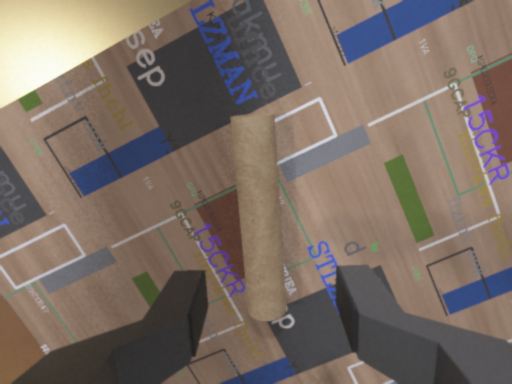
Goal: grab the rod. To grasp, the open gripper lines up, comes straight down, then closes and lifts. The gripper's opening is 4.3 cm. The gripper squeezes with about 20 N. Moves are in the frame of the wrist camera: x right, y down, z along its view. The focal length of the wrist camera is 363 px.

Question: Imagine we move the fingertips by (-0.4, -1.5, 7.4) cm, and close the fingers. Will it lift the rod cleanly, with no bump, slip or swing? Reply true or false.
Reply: true

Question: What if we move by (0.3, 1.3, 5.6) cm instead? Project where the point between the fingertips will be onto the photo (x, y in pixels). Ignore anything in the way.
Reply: (272, 282)

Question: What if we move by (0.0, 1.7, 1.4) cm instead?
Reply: (269, 321)

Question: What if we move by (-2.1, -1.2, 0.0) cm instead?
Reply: (208, 250)

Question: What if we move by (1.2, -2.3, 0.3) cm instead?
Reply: (304, 216)
